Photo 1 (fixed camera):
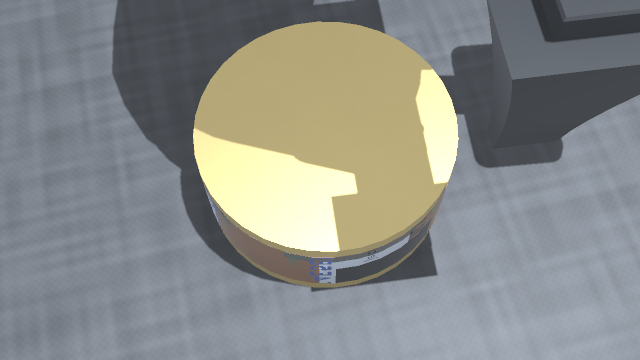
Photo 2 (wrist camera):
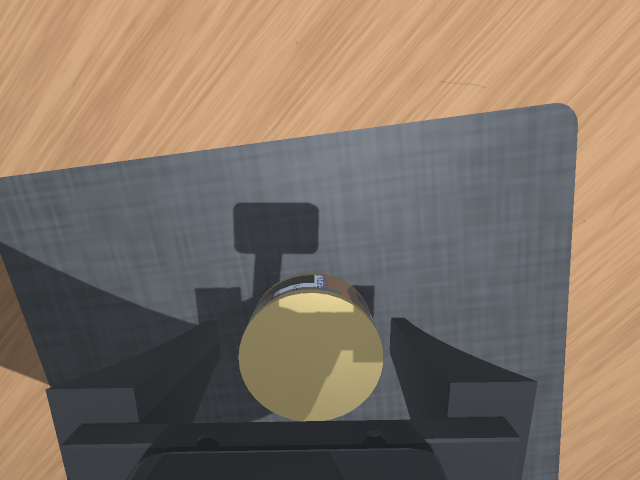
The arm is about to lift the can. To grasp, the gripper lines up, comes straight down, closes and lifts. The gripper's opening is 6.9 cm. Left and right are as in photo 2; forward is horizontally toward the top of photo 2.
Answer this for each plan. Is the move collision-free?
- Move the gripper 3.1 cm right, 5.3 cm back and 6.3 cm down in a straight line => No.
